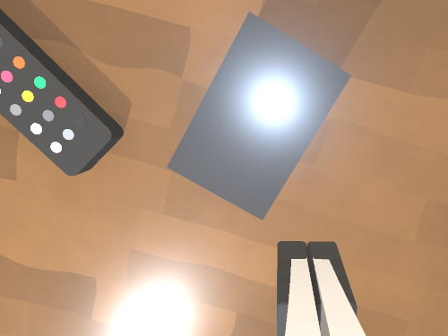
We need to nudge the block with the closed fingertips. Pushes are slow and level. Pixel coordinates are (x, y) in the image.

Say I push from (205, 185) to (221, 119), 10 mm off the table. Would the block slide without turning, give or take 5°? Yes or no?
No
